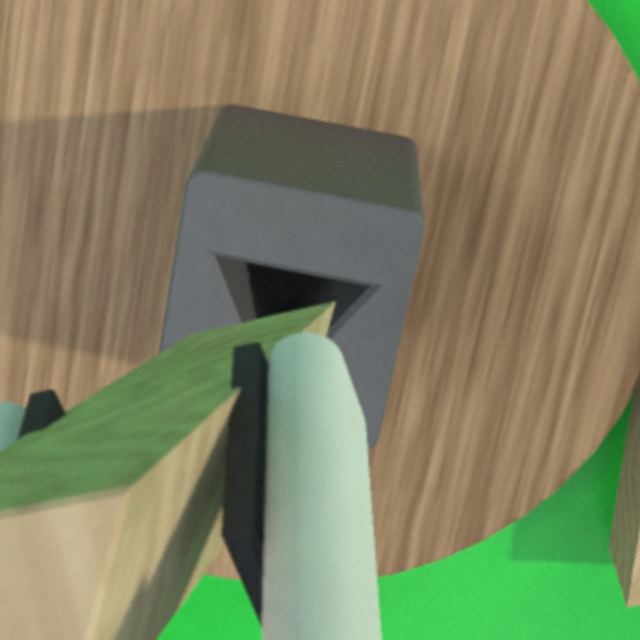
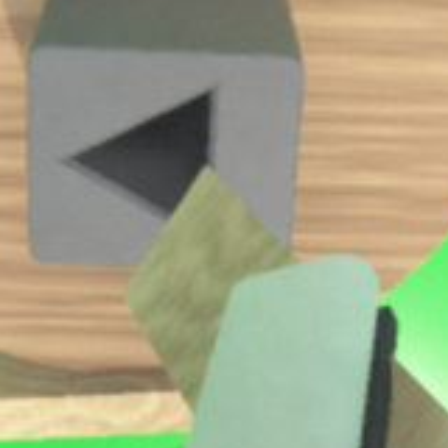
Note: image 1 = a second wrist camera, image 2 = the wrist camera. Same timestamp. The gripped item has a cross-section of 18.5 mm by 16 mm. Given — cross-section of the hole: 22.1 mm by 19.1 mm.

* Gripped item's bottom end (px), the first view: [273, 360]
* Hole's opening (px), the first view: [283, 314]
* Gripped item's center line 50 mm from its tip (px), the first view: [165, 460]
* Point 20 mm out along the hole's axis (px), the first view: [272, 378]
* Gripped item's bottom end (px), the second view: [198, 249]
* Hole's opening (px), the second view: [162, 164]
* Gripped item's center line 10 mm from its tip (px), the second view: [221, 278]
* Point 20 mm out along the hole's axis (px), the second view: [159, 233]
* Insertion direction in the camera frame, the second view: [-0.13, -0.39, 0.91]
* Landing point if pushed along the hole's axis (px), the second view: [196, 163]
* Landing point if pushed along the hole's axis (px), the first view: [287, 283]

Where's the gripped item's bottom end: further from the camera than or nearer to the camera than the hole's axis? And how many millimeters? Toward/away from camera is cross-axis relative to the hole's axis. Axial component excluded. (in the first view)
Nearer, 4.7 mm

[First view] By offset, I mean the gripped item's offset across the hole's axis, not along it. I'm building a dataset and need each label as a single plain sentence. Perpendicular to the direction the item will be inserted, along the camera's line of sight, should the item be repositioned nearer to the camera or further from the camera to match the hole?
It should be repositioned further from the camera.

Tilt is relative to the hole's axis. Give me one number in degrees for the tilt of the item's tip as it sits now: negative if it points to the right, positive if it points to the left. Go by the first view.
-9°

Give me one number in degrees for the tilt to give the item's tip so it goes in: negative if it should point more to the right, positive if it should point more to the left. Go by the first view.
+9°

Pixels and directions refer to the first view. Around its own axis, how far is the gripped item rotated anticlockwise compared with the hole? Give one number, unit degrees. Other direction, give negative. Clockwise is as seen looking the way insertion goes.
26

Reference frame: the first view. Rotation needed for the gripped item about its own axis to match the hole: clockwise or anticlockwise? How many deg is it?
Clockwise, 26°

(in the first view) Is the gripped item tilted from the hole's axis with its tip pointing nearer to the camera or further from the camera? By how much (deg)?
Further, 15°

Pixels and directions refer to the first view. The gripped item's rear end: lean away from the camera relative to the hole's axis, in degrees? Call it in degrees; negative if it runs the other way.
-15
